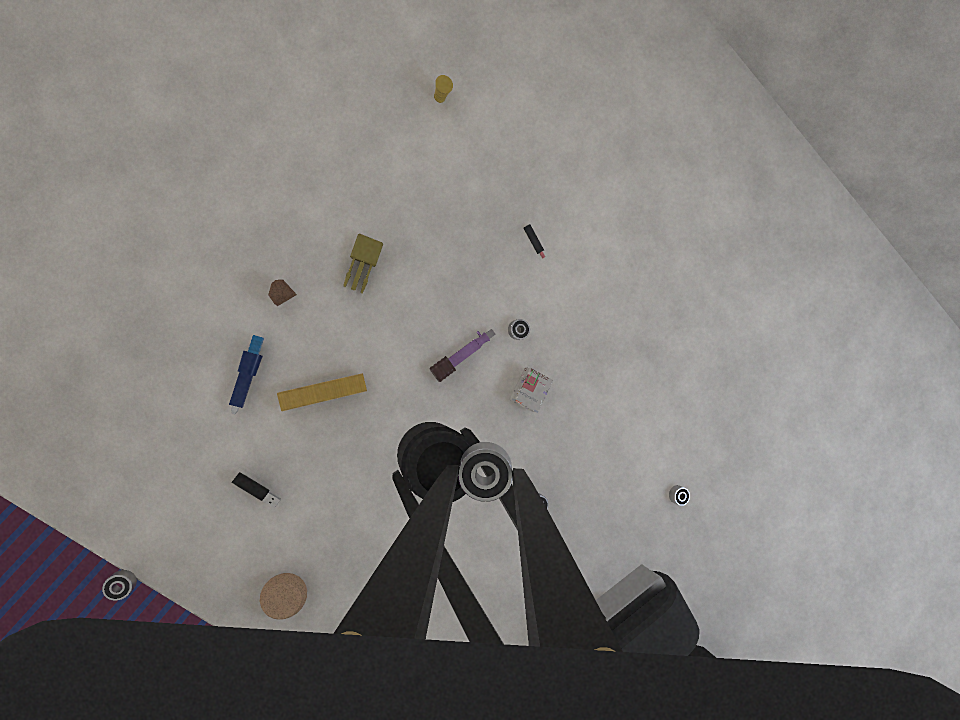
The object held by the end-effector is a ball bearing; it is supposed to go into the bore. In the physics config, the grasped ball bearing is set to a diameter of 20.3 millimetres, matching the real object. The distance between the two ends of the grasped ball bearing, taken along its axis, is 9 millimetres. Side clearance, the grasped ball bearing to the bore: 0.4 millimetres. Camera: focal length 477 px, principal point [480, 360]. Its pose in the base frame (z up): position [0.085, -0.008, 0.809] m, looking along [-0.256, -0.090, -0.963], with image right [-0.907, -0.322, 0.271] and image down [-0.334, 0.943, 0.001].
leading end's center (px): [485, 467]
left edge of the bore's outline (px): [416, 469]

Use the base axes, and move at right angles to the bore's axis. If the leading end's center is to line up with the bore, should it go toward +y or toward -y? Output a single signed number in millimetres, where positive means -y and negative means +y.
-6
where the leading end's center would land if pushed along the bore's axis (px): [480, 463]
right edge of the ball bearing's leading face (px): [511, 468]

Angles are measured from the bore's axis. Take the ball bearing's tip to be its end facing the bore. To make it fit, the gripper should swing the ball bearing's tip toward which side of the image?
Left

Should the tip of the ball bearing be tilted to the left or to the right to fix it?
The tip should be tilted to the left.
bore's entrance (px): [442, 468]

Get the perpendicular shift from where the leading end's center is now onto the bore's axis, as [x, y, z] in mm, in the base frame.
[14.1, 6.2, -0.6]

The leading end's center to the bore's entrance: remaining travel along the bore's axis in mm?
Can't tell exactly from nearly end-on: probably 0 to 16 mm. A side view would help.
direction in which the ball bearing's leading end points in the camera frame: [0.03, -0.10, 0.99]

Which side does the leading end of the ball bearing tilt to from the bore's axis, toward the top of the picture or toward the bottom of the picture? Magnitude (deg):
9.1° up

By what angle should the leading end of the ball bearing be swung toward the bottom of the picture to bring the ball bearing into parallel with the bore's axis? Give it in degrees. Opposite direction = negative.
9.1

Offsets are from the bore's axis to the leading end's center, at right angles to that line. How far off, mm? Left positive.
-15 mm

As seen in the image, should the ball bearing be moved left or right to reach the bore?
Left

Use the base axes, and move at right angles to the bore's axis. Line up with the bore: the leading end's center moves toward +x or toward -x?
+x
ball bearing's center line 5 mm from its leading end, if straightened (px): [488, 469]

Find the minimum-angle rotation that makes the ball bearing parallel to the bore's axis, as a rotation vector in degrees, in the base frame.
[13, -11, -1]
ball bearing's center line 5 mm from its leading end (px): [485, 471]

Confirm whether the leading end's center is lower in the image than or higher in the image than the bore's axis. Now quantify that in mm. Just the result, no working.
1 mm higher

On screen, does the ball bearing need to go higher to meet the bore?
No
